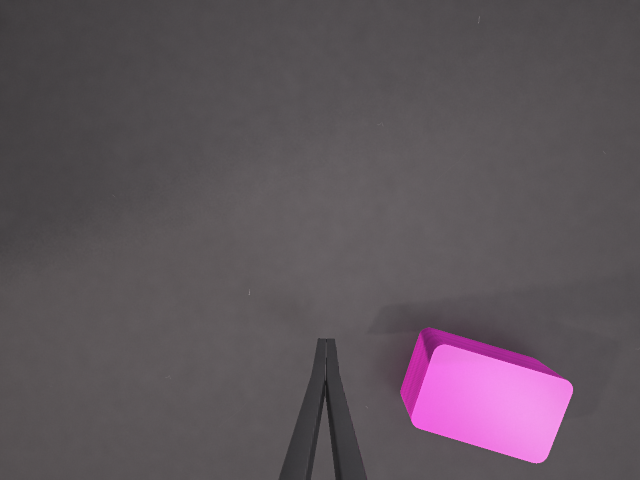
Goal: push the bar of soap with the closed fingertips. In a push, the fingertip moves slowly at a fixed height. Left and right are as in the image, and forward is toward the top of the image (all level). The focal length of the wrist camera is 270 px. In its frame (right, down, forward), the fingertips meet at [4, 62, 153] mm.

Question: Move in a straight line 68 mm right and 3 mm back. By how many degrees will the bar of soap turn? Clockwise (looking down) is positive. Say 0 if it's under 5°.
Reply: 9

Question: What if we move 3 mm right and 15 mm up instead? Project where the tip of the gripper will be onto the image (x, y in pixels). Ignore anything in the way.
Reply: [331, 362]

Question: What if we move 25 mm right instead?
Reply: [370, 349]

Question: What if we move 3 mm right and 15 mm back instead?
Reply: [332, 373]
